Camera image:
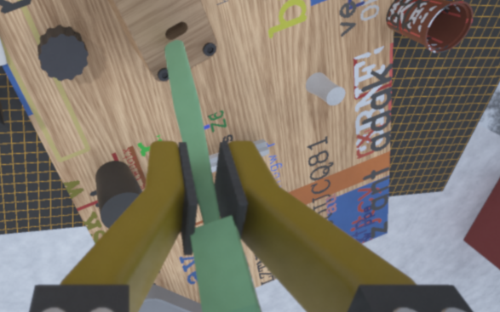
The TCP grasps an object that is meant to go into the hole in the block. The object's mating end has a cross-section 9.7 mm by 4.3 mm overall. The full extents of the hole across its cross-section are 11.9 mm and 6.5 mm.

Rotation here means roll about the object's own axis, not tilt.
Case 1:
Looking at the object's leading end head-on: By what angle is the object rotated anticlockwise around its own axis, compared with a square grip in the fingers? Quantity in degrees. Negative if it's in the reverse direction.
-26
